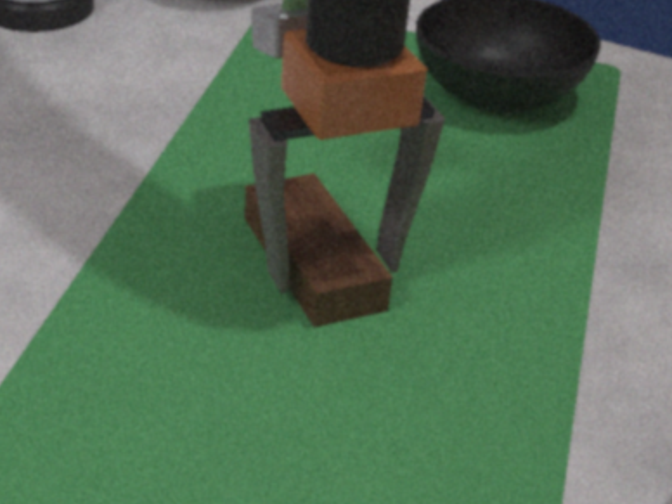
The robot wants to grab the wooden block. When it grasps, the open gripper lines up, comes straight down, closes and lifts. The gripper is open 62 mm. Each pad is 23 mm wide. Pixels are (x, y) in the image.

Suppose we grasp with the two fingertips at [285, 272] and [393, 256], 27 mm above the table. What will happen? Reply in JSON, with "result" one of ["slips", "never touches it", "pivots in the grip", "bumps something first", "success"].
{"result": "never touches it"}
